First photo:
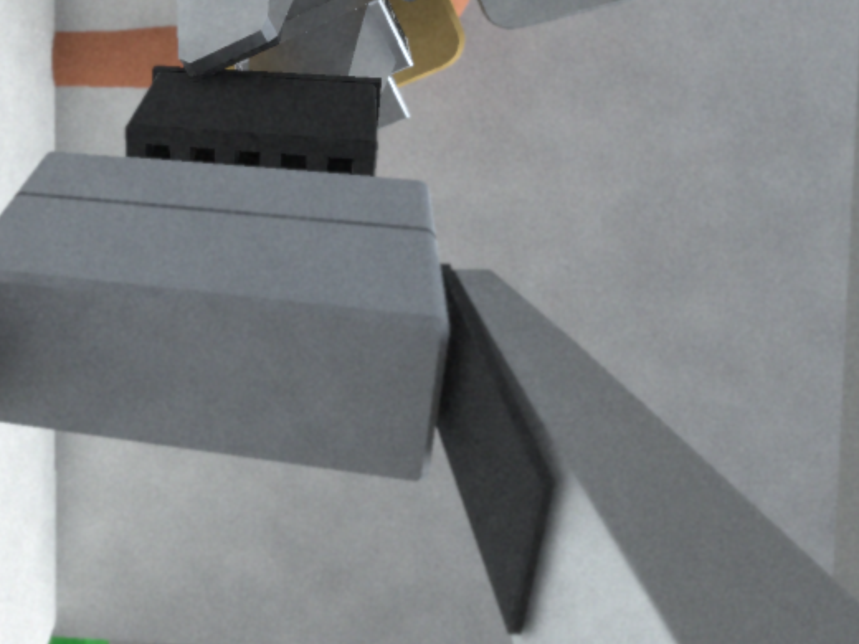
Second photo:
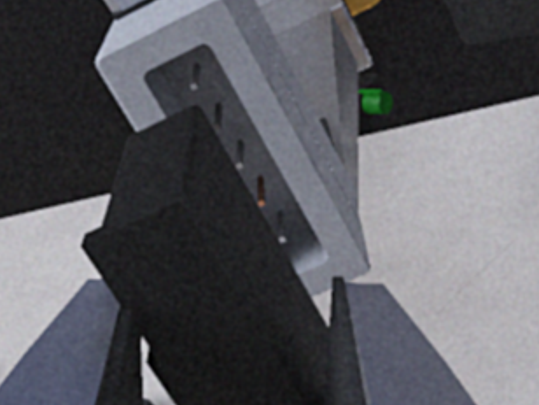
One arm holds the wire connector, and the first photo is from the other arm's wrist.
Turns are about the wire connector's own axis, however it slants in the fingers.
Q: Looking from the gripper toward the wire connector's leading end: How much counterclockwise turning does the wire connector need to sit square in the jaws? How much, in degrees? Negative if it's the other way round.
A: -28
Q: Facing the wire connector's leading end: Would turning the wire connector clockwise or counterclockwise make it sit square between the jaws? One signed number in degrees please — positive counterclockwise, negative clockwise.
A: 28
